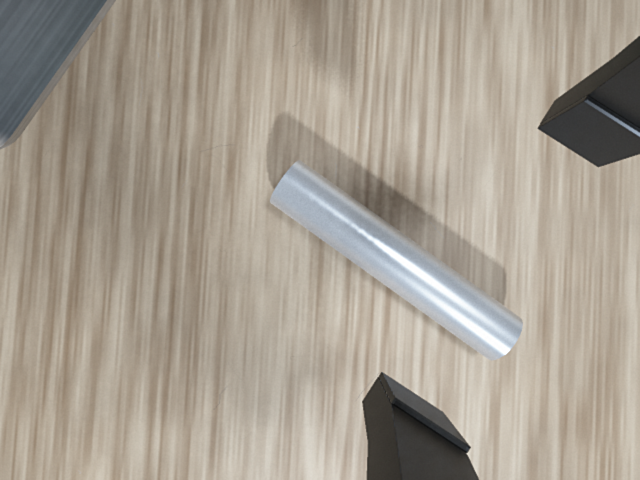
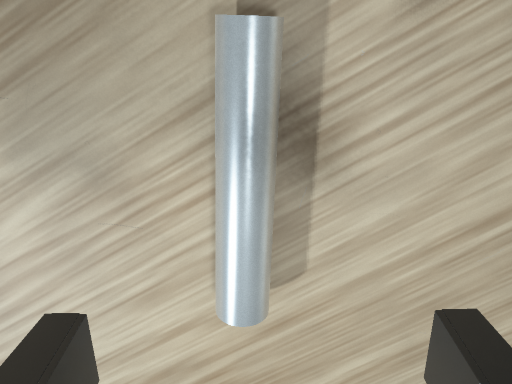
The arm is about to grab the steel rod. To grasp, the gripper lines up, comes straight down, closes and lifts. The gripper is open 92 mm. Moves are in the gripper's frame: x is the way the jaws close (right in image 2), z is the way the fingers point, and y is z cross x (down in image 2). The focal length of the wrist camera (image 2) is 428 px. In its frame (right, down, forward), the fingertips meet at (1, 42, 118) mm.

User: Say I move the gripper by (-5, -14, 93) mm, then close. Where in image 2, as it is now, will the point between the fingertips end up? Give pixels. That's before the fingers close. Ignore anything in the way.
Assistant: (247, 182)

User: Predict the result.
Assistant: It's held firmly, and lifts cleanly.

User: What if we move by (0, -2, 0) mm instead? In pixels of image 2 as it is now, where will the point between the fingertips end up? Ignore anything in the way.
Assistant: (260, 338)

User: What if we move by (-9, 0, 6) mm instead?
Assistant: (230, 332)

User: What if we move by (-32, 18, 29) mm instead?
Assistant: (170, 329)

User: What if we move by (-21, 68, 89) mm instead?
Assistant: (221, 331)

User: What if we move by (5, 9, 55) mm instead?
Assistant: (271, 266)

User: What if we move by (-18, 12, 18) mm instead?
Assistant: (206, 336)
